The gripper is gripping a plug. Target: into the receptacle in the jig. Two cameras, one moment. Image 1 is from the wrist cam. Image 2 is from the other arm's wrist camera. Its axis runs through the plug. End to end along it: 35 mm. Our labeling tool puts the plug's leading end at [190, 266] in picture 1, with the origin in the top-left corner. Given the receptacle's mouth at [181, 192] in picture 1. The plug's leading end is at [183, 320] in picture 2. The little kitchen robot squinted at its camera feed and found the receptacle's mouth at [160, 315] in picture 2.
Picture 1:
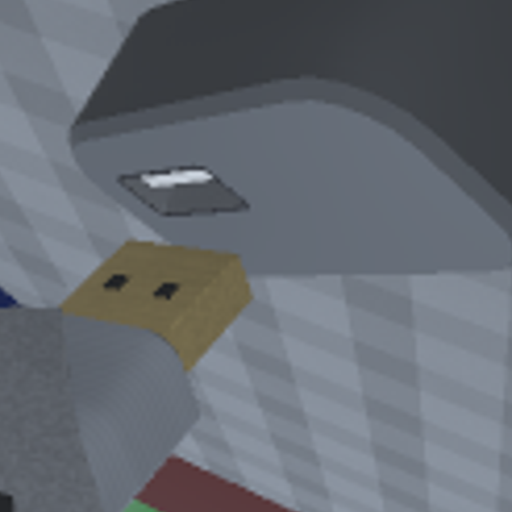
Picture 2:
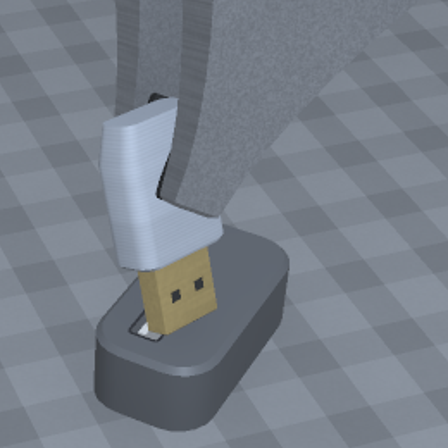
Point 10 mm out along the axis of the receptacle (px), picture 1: [121, 298]
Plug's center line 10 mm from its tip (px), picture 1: [117, 343]
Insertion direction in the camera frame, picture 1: [0.45, -0.79, 0.42]
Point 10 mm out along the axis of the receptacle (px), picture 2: [163, 267]
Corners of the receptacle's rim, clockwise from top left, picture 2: [163, 291], [189, 300], [156, 340], [130, 331]
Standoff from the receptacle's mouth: 3.3 mm
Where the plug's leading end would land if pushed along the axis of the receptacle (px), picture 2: [182, 336]
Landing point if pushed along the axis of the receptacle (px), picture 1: [208, 232]
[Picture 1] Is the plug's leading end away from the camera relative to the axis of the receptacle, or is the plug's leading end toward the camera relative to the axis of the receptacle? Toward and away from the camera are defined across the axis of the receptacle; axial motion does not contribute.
Away
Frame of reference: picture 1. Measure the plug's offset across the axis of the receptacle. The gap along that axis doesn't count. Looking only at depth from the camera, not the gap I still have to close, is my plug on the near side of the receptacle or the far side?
It's on the far side.
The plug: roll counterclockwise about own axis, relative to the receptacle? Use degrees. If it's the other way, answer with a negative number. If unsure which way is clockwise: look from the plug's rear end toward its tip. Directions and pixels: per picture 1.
-18.2
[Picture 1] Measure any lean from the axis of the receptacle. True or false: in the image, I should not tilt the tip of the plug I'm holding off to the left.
False
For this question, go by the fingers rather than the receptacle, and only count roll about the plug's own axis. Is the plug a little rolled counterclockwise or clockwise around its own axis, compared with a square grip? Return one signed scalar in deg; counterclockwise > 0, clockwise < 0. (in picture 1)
21.0
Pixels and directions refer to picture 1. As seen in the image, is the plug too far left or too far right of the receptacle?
Too far right
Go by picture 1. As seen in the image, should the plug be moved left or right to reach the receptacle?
Left
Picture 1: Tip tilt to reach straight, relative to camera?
18.1° toward the camera.
